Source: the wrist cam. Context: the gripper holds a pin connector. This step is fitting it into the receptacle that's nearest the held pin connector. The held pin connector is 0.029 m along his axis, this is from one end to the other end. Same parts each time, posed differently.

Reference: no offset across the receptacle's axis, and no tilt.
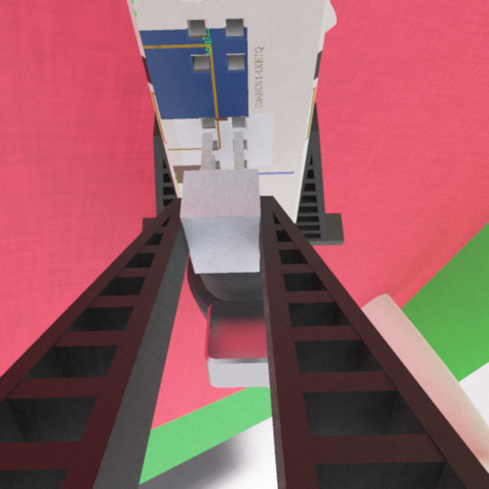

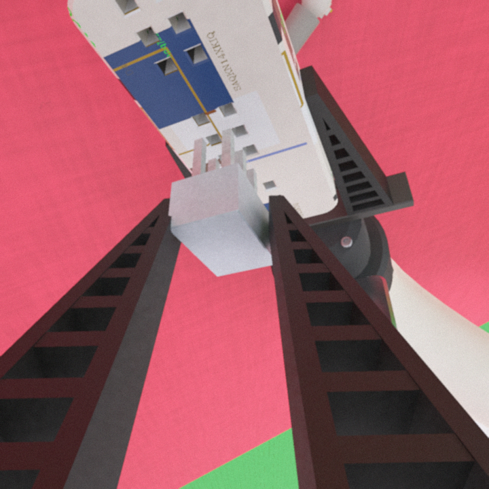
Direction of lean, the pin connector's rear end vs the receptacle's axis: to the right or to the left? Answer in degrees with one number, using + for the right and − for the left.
-0.4
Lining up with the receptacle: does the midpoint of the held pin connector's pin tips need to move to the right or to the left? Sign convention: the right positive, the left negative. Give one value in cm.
-0.01
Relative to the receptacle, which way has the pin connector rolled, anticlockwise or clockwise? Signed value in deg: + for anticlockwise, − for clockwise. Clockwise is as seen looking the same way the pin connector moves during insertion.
0.0
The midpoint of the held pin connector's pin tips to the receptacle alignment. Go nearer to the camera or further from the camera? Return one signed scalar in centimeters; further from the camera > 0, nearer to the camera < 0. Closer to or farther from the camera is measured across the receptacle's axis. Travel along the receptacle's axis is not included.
-0.01

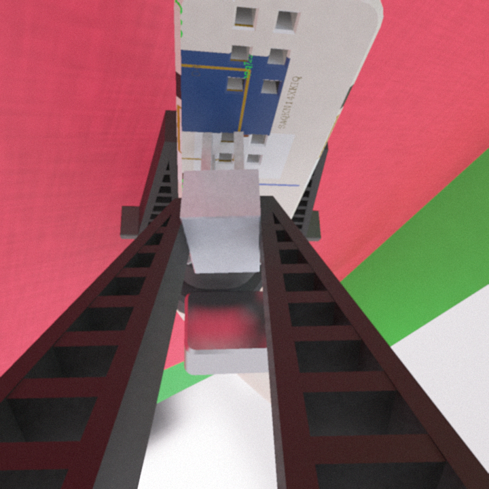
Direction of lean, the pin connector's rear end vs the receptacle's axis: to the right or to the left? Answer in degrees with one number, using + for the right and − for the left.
-2.1
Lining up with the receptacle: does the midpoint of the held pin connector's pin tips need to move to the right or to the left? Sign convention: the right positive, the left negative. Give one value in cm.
0.40
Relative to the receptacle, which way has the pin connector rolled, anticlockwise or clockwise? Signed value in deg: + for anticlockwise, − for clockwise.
8.6
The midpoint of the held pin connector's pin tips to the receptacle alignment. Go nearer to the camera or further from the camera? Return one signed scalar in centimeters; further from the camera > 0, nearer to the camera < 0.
0.24
